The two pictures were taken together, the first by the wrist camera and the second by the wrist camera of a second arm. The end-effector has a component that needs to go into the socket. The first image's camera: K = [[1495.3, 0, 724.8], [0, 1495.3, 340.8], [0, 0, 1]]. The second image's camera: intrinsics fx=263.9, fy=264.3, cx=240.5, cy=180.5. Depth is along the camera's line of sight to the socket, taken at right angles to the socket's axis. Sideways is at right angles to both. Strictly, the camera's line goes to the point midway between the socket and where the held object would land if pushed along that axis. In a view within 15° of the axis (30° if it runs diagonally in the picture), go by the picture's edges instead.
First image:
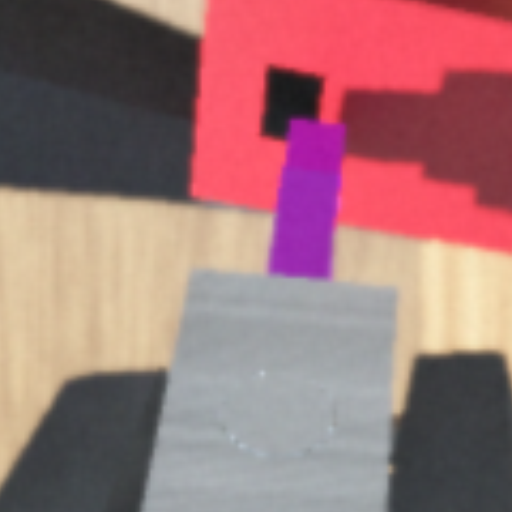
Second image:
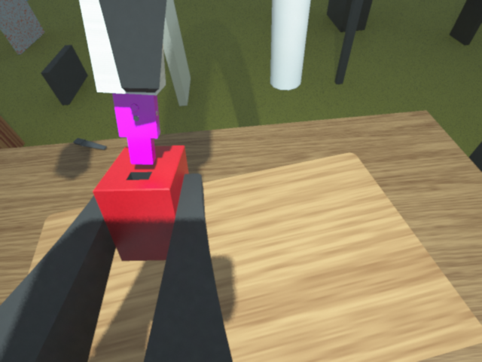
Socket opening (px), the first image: (291, 106)
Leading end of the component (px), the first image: (316, 152)
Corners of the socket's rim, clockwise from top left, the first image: (266, 63), (326, 75), (316, 148), (258, 137)
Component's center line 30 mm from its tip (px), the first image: (283, 420)
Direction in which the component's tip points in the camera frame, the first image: [-0.11, -0.71, 0.69]
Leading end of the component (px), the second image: (143, 161)
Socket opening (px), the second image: (139, 175)
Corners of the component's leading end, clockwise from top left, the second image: (134, 158), (155, 158), (153, 164), (131, 163)
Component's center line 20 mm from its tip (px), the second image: (136, 99)
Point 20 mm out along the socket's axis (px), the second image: (123, 117)
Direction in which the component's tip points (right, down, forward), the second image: [-0.07, 0.86, 0.51]
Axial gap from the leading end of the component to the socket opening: 4 mm
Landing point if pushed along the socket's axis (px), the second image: (146, 171)
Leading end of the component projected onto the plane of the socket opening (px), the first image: (323, 128)
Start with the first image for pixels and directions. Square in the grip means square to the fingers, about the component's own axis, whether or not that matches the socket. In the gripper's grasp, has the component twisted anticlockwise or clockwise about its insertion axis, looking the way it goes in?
Clockwise
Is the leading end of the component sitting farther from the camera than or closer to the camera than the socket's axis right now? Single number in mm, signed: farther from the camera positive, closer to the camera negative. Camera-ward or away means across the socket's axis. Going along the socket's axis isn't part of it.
+1
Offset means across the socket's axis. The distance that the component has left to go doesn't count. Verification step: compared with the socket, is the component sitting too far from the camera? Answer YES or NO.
YES
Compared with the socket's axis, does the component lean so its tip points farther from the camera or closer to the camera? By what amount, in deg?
Closer, 4°
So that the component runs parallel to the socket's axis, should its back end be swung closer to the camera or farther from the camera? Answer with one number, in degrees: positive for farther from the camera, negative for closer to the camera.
-4
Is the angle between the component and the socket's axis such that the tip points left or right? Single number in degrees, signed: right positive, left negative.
-5
